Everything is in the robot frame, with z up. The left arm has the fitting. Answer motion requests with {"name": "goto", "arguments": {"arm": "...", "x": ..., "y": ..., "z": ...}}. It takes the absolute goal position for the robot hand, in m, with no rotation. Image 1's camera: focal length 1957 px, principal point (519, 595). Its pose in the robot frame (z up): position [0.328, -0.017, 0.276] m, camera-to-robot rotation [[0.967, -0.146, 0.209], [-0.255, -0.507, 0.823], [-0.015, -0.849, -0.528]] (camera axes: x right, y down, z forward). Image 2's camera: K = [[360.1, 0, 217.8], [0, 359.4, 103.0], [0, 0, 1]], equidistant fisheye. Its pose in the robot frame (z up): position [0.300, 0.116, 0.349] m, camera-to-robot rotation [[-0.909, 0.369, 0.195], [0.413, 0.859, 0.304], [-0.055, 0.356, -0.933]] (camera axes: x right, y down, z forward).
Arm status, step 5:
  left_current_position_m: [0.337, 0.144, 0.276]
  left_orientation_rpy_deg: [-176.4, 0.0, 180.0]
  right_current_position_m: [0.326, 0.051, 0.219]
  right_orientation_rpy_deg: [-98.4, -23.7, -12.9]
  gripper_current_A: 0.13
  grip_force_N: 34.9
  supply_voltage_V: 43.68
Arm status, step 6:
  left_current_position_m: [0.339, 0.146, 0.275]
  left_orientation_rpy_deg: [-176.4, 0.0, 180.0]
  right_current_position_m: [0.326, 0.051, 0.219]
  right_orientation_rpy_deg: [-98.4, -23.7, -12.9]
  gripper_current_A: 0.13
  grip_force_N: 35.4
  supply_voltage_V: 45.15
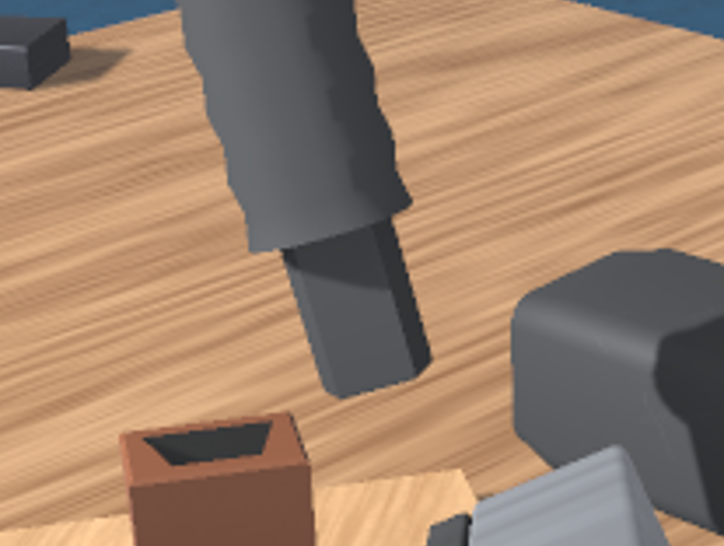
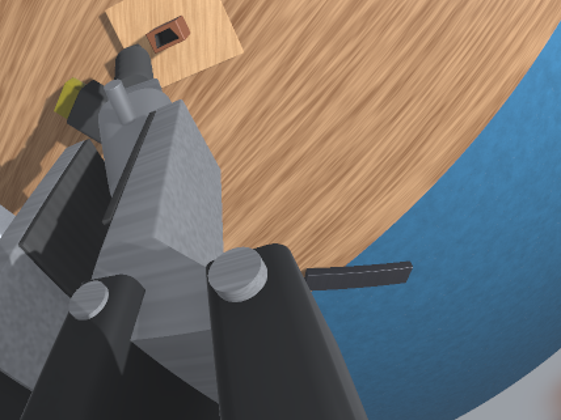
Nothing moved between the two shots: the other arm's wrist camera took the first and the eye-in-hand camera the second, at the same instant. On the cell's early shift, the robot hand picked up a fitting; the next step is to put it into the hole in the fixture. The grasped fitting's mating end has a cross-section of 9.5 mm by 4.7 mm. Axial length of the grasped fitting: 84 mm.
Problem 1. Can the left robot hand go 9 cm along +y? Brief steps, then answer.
Now at [0.339, 0.146, 0.275]
Move by [0.000, 0.090, 0.000]
x: 0.339 + 0.000 = 0.339
y: 0.146 + 0.090 = 0.236
z: 0.275 + 0.000 = 0.275
Final answer: {"name": "goto", "arguments": {"arm": "left", "x": 0.339, "y": 0.236, "z": 0.275}}
